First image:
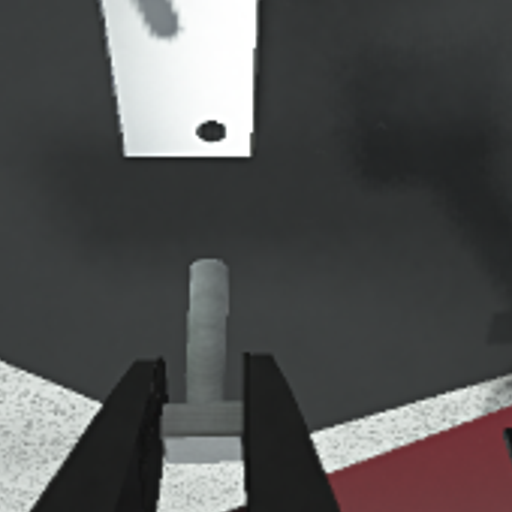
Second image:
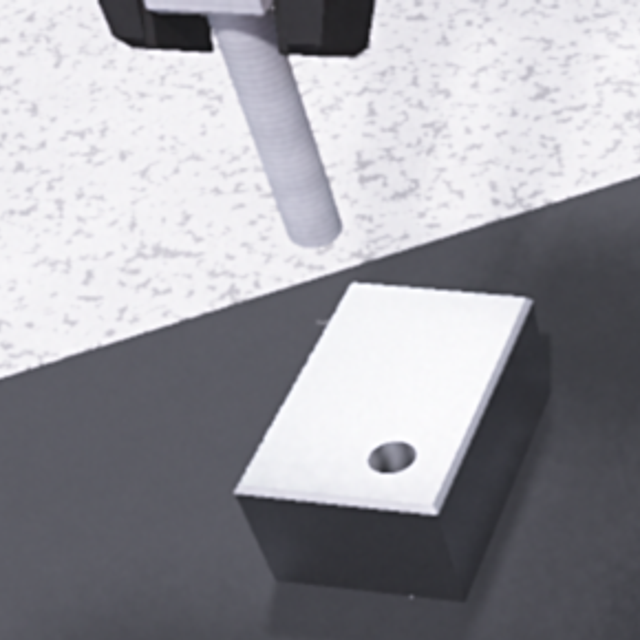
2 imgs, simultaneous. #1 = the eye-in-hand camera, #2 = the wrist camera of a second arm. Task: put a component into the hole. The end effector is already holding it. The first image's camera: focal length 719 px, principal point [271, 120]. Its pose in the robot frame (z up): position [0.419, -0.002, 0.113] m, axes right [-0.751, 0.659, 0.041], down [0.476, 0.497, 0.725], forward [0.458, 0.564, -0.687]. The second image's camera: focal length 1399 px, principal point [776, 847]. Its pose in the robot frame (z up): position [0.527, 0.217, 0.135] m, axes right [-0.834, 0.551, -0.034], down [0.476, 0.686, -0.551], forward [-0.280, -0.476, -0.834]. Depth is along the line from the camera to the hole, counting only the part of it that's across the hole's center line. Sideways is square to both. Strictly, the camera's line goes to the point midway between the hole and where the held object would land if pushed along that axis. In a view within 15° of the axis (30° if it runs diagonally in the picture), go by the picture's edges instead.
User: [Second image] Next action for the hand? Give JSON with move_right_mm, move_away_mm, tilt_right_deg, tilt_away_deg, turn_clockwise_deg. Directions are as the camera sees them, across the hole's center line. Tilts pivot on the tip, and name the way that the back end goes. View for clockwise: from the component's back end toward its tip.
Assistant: {"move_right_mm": 0.1, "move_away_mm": 0.1, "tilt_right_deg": 0, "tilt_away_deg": 0, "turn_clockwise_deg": 0}
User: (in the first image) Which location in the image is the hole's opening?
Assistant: [211, 131]
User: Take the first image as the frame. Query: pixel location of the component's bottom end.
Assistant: [209, 267]
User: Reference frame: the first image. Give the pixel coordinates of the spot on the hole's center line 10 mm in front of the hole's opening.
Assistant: [211, 170]
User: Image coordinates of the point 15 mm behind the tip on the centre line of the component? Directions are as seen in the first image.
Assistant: [206, 351]
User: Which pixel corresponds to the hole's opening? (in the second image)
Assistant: [392, 457]
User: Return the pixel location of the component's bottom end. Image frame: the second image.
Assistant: [316, 234]
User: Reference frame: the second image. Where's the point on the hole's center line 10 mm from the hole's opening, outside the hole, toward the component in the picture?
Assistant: [370, 392]
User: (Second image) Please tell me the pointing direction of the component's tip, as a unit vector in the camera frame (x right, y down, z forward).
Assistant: [0.04, 0.55, 0.83]
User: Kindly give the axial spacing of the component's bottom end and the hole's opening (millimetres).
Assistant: 30.9
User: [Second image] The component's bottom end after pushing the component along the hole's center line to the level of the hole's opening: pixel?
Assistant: [392, 458]
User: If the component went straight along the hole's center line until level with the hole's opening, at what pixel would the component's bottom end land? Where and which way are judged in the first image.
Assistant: [211, 132]
